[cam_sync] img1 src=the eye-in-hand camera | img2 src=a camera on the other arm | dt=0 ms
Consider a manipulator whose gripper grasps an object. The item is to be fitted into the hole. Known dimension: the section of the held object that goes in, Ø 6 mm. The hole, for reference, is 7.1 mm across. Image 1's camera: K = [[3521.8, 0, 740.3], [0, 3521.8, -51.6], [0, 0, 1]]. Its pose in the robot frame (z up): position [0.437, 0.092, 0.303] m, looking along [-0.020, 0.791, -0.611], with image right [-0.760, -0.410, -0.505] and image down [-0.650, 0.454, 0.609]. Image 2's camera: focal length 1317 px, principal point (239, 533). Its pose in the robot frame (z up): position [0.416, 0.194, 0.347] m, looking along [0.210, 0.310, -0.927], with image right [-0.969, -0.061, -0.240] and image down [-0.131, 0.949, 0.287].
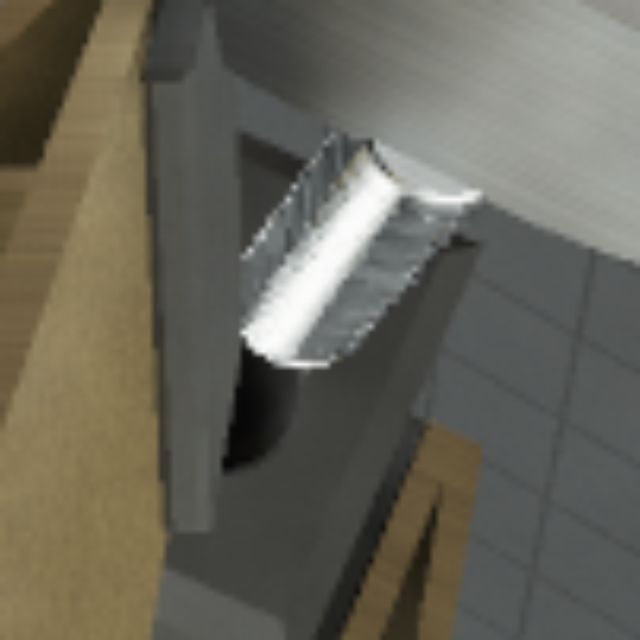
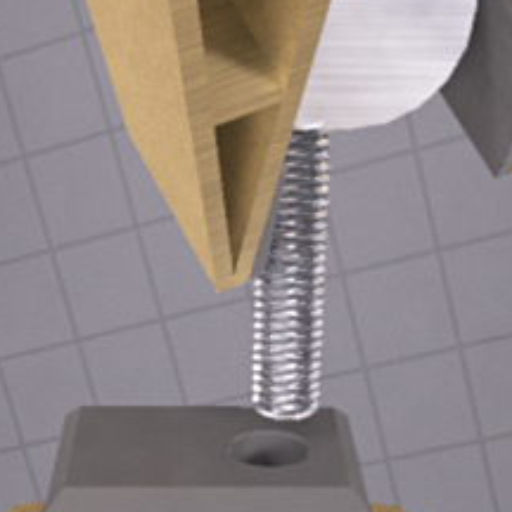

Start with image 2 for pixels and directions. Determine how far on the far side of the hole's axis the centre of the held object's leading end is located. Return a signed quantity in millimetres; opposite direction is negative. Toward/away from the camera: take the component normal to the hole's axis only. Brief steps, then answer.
Image 2: tip at (285, 408), hole at (269, 448)
Image 1: tip at (300, 299), hole at (215, 383)
Let g be the gap along the axis, d the offset away from image 2's camera, and s the offset to the right in image 2
s ≈ 1.3 mm
In image 2 it looks 3.6 mm out along the axis: 0.91 g + 0.42 d = 3.6
In image 1 it looks 4.8 mm out along the axis: 0.28 g + 0.95 d + 0.16 s = 4.8
Solving: g = 2.0 mm, d = 4.2 mm
So: 4.2
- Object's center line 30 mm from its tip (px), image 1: (476, 82)
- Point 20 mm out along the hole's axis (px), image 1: (312, 260)
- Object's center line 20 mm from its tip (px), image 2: (293, 185)
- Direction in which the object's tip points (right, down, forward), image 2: [-0.01, 0.88, 0.48]
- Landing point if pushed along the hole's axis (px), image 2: (284, 429)
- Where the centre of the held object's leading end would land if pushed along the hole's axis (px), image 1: (290, 311)
